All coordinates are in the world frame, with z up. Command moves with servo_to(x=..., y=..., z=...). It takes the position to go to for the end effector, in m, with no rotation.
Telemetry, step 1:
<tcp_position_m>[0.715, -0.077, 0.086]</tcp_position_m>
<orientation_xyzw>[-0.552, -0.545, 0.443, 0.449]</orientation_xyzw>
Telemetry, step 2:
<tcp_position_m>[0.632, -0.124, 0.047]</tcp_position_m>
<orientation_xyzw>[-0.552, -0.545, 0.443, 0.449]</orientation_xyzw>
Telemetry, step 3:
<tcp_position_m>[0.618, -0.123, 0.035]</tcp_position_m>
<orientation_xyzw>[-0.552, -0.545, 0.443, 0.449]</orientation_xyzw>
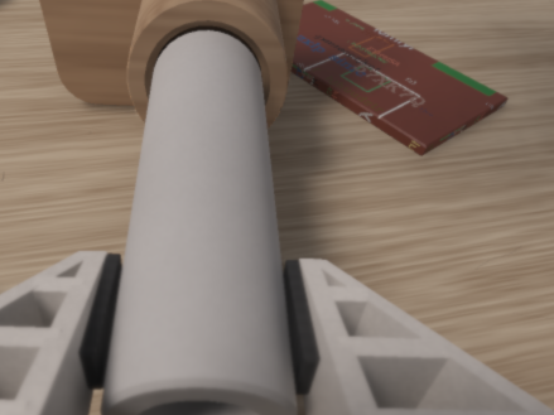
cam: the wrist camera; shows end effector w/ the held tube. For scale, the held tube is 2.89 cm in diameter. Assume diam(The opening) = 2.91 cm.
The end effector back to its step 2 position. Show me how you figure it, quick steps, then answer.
Now at [0.618, -0.123, 0.035]
Move by [0.014, -0.001, 0.012]
x: 0.618 + 0.014 = 0.632
y: -0.123 - 0.001 = -0.124
z: 0.035 + 0.012 = 0.047
So: servo_to(x=0.632, y=-0.124, z=0.047)
